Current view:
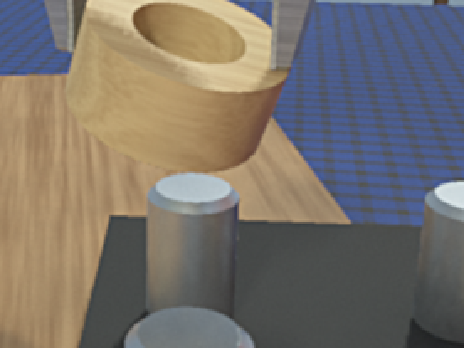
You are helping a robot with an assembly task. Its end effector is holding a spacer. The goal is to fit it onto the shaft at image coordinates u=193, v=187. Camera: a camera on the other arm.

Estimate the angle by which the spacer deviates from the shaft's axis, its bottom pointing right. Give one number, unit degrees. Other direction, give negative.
-16
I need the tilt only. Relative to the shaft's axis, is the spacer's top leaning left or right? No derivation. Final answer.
Right
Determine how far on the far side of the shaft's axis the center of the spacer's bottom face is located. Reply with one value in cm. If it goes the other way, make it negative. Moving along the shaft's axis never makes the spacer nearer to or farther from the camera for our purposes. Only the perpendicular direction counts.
-2.61
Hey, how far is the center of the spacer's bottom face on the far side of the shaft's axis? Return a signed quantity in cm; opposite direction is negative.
-2.61
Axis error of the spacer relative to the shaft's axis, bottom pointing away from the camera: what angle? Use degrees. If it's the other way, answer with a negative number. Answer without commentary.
+14
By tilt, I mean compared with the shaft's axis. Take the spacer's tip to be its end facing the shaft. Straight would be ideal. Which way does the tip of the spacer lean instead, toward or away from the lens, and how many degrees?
Away from the lens, 14°
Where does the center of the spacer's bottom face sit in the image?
(162, 110)
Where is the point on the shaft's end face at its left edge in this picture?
(156, 186)
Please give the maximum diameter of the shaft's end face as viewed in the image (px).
75 px
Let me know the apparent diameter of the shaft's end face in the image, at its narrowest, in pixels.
29 px
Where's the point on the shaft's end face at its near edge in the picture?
(193, 202)
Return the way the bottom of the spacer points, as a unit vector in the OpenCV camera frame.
[-0.23, 0.80, 0.55]
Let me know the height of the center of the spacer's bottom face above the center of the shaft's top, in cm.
2.69 cm
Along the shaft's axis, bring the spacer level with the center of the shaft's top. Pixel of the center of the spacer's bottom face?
(161, 235)
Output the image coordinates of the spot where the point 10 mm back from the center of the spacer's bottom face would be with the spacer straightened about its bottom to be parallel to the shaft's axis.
(163, 60)
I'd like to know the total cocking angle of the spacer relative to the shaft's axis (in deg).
21 degrees
